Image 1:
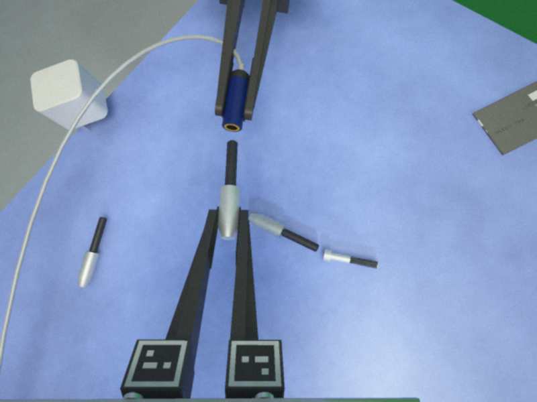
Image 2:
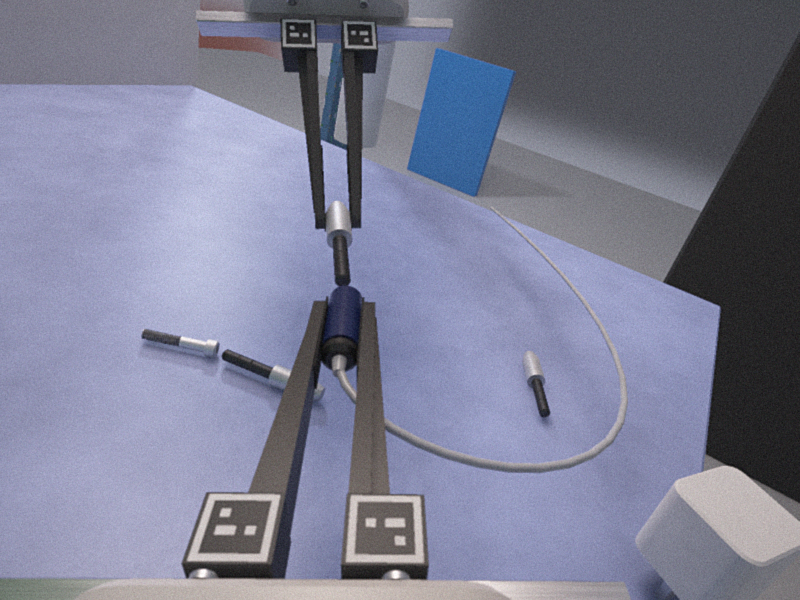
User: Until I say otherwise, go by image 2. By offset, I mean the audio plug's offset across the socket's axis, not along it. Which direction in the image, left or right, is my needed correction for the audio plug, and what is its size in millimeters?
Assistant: Right, 2.0 mm

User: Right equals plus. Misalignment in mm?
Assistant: -2.0 mm

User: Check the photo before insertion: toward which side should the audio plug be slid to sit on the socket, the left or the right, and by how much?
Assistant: The right, 2.0 mm

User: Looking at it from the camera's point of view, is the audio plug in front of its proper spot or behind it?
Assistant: front

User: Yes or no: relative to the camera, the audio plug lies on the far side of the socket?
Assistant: No

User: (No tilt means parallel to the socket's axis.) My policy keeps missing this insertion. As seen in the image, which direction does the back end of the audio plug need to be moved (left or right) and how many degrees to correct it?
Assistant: Right, 7 degrees

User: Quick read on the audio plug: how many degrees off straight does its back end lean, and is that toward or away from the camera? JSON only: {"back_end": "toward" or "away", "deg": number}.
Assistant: {"back_end": "toward", "deg": 6}

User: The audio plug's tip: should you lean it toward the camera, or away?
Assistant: toward

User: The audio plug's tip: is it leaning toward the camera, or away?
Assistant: away
